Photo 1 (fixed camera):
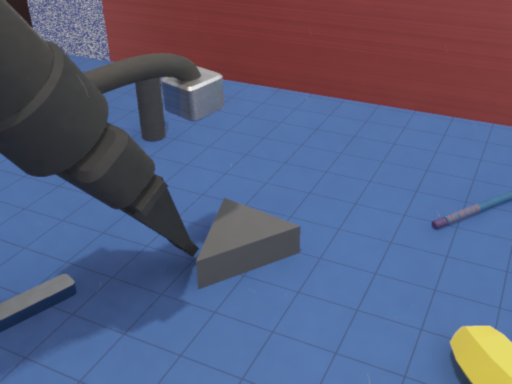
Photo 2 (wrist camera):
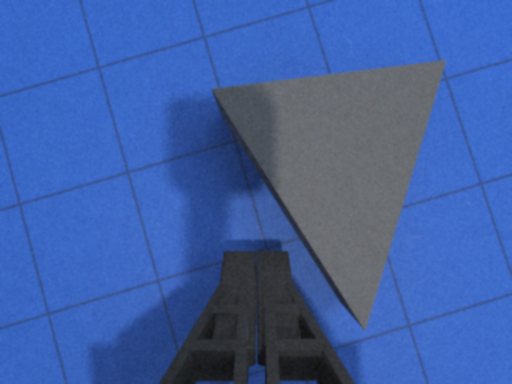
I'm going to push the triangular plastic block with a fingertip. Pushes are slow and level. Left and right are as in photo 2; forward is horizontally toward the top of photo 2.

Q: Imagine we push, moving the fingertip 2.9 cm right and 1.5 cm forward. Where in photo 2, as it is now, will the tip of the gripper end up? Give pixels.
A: (343, 214)

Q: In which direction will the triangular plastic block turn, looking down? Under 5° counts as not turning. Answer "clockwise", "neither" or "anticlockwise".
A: anticlockwise
